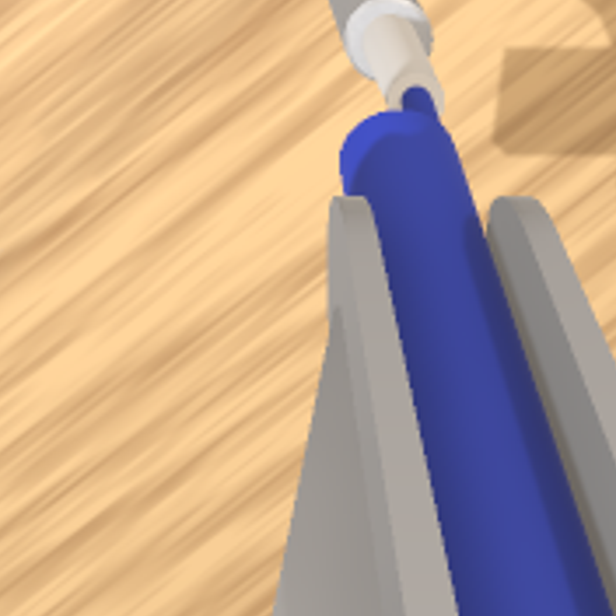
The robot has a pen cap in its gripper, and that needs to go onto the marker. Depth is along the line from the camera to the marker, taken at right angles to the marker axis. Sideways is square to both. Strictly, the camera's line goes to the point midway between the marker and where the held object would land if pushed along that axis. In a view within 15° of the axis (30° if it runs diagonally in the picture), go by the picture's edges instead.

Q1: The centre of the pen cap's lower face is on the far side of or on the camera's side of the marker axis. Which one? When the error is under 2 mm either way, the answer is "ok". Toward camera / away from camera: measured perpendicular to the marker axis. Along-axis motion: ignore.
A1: camera's side
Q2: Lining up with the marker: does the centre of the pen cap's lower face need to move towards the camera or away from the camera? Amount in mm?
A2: 2.5 mm away
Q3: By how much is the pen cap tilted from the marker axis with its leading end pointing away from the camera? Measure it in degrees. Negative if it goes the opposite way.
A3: -11.2
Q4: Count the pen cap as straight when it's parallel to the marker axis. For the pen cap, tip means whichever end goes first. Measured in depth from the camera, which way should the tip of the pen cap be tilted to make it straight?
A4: Away from the camera
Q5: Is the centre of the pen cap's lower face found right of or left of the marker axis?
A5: left
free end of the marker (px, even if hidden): [439, 152]
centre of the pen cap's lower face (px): [397, 157]
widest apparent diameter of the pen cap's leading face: 117 px
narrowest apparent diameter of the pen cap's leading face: 99 px
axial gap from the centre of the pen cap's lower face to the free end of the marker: 2.6 mm
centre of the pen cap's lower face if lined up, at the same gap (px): [445, 166]
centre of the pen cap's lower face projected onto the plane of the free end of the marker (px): [391, 143]
